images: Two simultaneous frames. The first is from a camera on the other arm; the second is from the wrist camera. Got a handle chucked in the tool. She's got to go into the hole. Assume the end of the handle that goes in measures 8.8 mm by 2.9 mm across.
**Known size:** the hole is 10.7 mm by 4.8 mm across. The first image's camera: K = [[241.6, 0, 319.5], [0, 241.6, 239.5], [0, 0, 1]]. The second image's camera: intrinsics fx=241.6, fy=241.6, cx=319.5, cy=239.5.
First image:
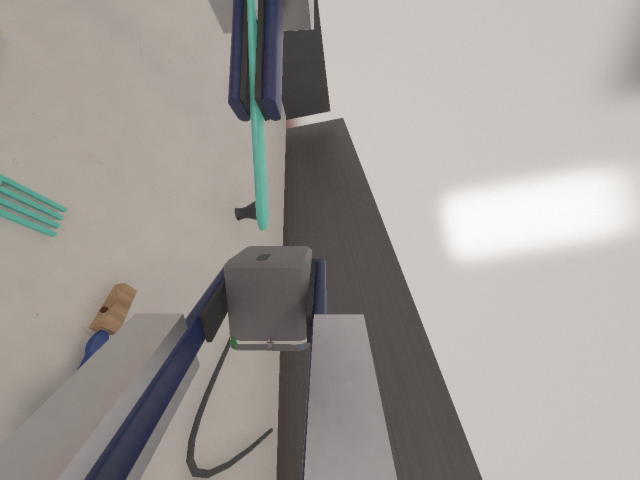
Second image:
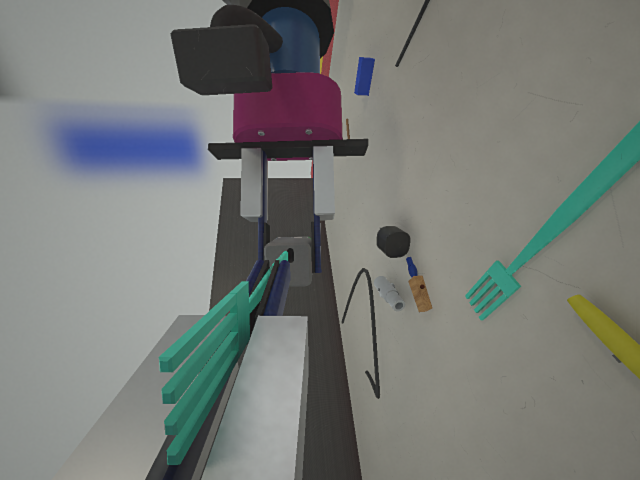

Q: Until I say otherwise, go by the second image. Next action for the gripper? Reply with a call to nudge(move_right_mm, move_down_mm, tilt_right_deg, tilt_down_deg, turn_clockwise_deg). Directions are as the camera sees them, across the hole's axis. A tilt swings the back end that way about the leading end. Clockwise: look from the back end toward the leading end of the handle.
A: nudge(1.0, 1.6, 0, 0, -2)
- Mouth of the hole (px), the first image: (263, 257)
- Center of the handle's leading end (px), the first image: (263, 229)
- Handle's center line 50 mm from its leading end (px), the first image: (255, 89)
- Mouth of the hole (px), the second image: (290, 255)
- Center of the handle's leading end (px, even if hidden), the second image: (286, 256)
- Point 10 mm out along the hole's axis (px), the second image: (288, 258)
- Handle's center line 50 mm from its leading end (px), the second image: (269, 278)
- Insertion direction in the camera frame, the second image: [0.01, -0.13, 0.99]
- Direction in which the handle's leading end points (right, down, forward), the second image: [0.01, -0.13, 0.99]
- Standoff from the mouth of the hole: 11.6 mm
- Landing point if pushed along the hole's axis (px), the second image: (289, 253)
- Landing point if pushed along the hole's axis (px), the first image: (264, 258)
